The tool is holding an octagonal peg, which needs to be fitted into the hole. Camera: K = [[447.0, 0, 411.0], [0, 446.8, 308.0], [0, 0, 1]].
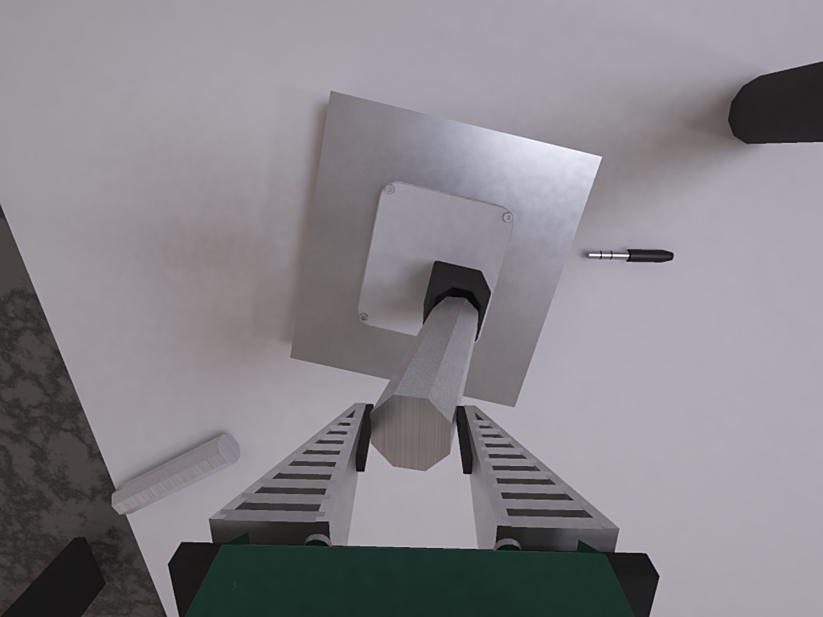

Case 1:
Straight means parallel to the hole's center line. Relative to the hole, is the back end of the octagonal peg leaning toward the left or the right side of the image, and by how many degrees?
Toward the left side, 9 degrees
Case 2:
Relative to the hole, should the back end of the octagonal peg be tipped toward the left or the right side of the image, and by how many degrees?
Toward the right side, 9 degrees
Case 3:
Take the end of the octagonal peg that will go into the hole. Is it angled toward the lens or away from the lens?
Away from the lens
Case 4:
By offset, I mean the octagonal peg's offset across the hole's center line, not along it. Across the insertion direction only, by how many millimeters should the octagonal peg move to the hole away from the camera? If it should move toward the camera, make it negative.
-3 mm
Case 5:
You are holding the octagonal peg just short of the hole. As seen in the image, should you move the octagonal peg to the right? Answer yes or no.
Yes
